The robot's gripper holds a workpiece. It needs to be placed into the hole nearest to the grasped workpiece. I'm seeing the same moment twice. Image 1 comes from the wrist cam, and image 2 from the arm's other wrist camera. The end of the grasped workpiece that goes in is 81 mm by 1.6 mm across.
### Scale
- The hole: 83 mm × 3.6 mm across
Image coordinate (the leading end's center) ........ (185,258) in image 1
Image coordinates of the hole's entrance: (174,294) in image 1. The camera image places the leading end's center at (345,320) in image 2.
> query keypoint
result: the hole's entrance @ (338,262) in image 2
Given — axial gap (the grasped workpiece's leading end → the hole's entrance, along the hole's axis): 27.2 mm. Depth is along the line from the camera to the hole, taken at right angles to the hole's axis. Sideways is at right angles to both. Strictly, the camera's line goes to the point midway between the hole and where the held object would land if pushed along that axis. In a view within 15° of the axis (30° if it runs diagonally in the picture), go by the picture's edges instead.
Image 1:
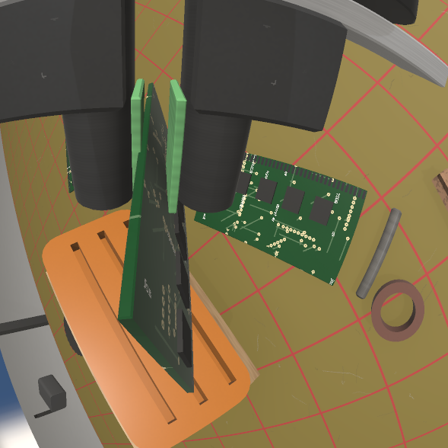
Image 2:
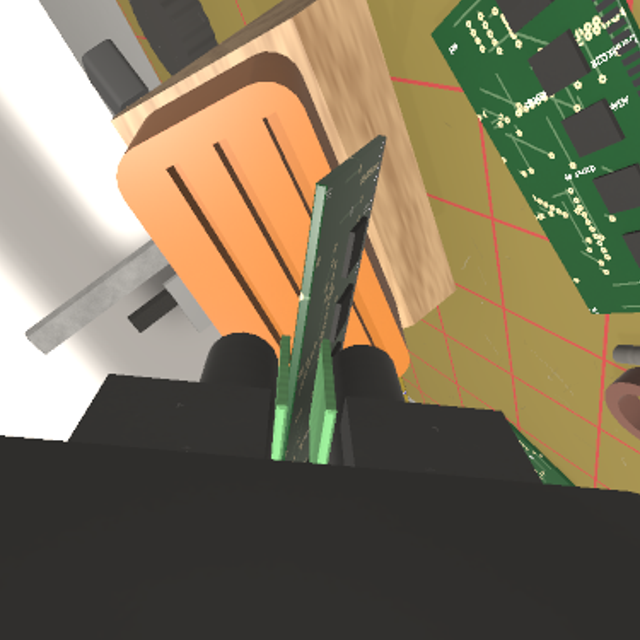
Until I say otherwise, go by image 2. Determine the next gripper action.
Tilt the workpiece's rear end 17° to the right and 13° away from the viewer, pivoting on its leading end. Twist it 31° anticlockwise, as seen from its rear end. Then guide it straight in.
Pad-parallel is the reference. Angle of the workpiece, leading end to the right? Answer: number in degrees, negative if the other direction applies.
+17
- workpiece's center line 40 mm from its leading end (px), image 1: (148,142)
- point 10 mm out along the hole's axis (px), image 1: (178,283)
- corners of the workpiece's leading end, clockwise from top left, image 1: (178,184), (182,183), (193,385), (187,385)
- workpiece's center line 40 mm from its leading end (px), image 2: (290,415)
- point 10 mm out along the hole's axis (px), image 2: (340,282)
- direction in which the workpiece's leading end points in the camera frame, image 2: [0.32, -0.52, 0.79]
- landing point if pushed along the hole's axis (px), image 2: (337,260)
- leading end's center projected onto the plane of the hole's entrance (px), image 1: (174,292)
